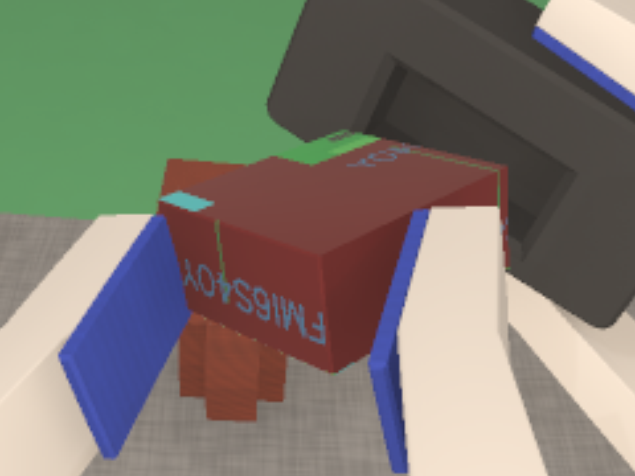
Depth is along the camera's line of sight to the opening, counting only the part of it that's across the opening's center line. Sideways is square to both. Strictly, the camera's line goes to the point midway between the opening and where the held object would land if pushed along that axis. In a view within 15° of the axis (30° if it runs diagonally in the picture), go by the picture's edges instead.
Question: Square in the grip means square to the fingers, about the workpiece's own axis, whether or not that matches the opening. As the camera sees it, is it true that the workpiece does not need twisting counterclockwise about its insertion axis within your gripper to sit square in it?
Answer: No
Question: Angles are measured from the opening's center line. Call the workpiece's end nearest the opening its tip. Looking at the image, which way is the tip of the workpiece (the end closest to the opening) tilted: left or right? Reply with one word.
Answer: right
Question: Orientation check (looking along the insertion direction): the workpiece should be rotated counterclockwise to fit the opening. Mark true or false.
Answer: False
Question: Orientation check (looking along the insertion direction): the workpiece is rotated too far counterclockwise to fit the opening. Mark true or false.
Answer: True
